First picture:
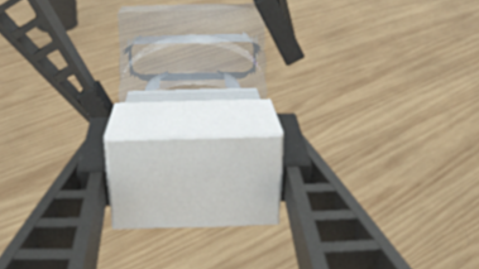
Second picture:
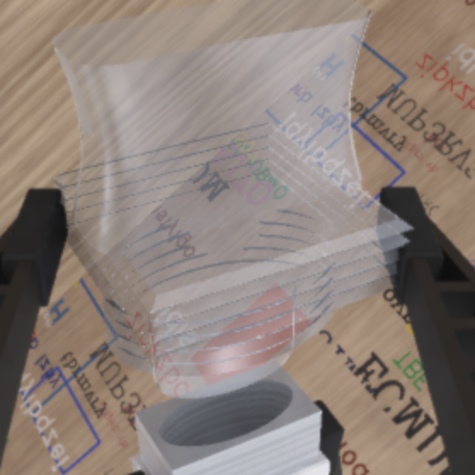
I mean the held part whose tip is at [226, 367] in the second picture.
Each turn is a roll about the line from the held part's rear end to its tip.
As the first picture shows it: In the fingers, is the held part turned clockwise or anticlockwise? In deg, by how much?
Clockwise, 27.2°
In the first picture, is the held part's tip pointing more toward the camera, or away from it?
Toward
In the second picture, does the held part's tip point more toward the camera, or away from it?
Away
